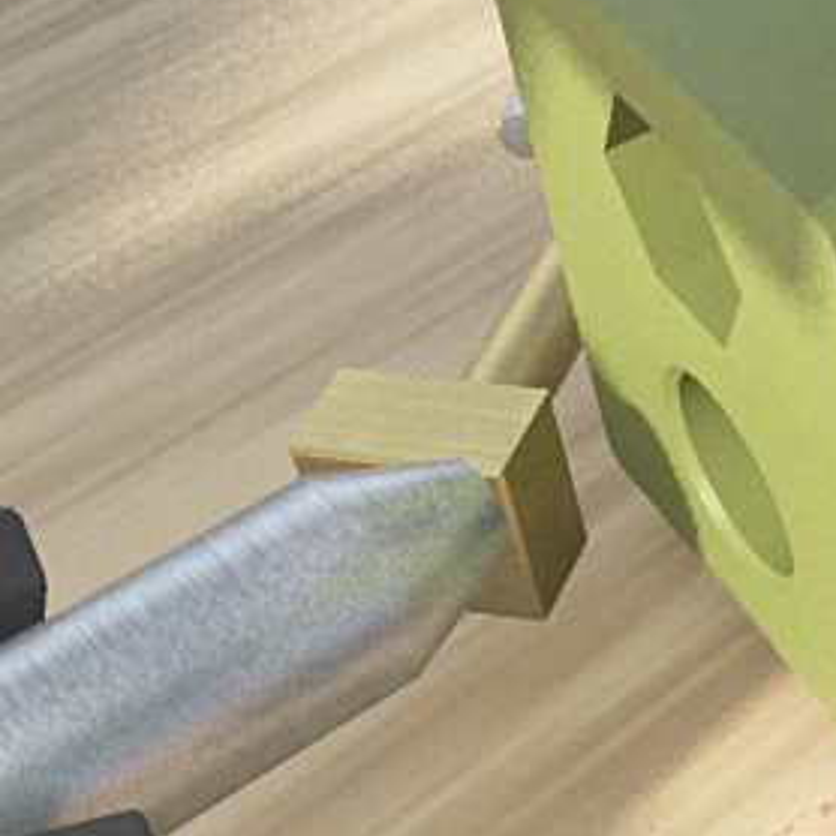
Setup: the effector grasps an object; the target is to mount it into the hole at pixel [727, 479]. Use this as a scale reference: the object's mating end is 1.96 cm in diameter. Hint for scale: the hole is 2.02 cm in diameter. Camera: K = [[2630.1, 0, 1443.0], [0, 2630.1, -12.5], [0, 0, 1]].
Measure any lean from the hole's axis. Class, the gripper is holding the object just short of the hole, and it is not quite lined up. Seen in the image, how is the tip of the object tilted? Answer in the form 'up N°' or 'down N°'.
up 4°

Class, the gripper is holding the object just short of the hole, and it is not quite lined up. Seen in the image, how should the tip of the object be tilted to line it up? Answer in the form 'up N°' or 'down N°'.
down 4°

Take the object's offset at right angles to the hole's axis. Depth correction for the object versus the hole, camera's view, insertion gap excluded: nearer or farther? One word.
nearer

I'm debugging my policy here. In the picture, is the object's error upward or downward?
Upward

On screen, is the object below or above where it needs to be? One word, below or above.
above

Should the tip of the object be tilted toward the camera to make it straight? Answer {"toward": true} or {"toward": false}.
{"toward": true}

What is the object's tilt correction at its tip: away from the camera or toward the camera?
The tip needs 4° toward the camera.

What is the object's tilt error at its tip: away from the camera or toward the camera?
The tip is off by 4° away from the camera.
